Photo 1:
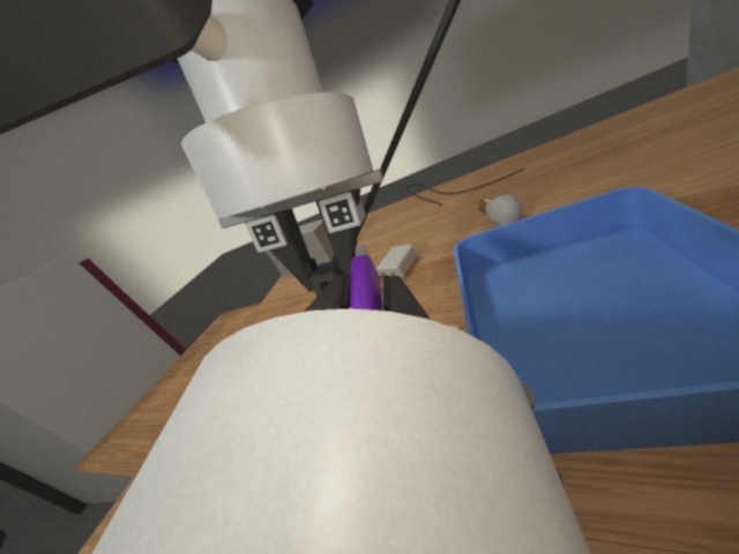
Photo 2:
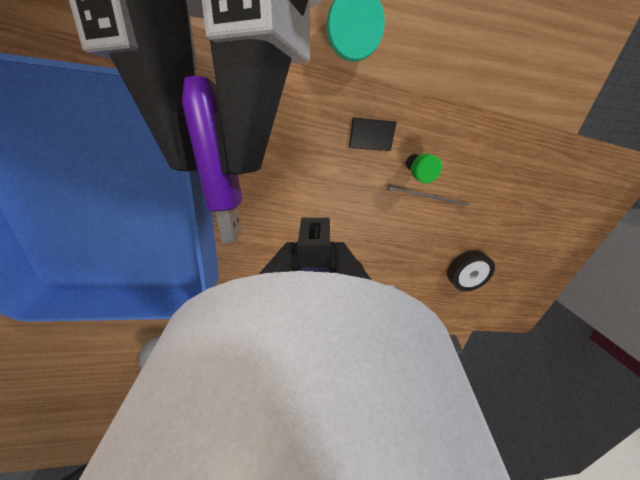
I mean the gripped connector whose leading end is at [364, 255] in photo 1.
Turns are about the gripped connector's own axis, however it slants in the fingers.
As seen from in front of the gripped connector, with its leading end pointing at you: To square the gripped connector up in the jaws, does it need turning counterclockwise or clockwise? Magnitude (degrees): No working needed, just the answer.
23° counterclockwise

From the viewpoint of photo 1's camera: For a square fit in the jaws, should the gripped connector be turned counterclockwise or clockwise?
clockwise

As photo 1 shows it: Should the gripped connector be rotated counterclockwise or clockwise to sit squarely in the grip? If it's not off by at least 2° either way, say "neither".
clockwise

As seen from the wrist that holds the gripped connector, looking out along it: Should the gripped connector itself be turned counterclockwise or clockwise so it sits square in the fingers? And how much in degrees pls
23° clockwise
